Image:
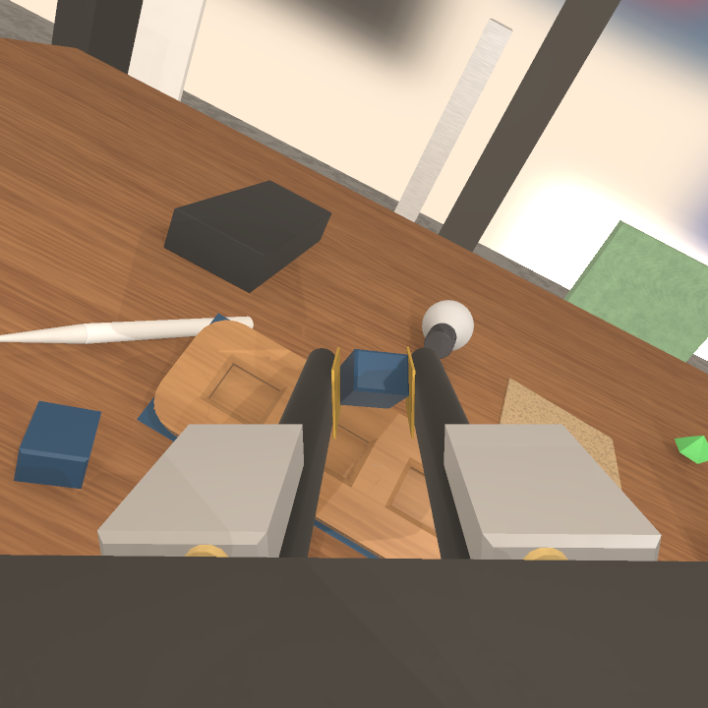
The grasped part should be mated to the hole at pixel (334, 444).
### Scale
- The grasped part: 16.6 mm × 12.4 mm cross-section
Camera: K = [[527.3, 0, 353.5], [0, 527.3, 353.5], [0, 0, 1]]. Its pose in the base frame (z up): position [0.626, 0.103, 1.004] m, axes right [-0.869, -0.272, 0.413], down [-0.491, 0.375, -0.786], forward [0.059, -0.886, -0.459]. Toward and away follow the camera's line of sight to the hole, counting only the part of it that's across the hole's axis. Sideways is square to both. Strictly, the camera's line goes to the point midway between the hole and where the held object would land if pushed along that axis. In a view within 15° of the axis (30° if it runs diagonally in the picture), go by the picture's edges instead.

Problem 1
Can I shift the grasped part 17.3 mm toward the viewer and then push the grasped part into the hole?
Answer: No. Swing the grasped part's back end 8 degrees to the left, pivoting on its leading end. Twist it 28 degrees clockwise, as seen from its back end. Then make that move, and push it straight in.
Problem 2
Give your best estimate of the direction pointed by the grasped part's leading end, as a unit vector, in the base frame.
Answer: [0.13, -0.64, -0.76]
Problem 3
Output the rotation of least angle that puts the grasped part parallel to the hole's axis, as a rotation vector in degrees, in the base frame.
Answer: [1, 6, -5]
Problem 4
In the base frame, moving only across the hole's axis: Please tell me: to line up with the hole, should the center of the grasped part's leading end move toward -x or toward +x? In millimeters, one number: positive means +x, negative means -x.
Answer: -0.9
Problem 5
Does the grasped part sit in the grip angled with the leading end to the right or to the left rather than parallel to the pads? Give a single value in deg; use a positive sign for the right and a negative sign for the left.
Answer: -17
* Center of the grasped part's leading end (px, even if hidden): (363, 388)
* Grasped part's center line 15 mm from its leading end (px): (377, 376)
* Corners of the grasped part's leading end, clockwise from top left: (341, 370), (385, 374), (385, 406), (340, 402)
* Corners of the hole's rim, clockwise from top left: (321, 412), (370, 440), (349, 478), (299, 449)
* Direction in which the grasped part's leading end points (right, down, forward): [-0.25, 0.29, 0.92]
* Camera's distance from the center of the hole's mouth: 17.8 cm
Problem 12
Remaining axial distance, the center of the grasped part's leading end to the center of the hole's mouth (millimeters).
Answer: Hard to tell when looking along the axis: about 11 to 29 mm. A look from the side would settle it.
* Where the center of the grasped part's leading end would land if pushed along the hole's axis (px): (357, 400)
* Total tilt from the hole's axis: 8 degrees
